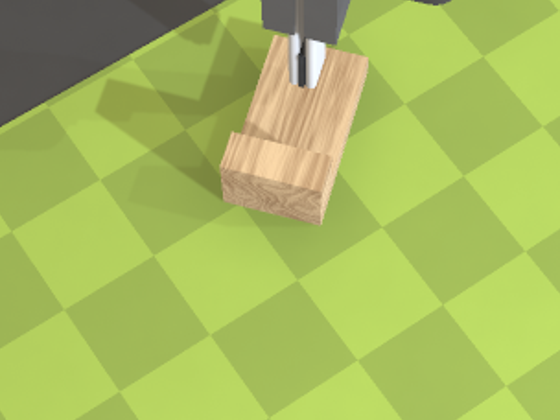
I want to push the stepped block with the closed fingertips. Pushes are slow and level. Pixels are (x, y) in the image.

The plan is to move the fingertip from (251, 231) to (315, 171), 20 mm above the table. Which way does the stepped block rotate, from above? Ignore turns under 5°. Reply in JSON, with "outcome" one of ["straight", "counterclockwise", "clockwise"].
{"outcome": "counterclockwise"}
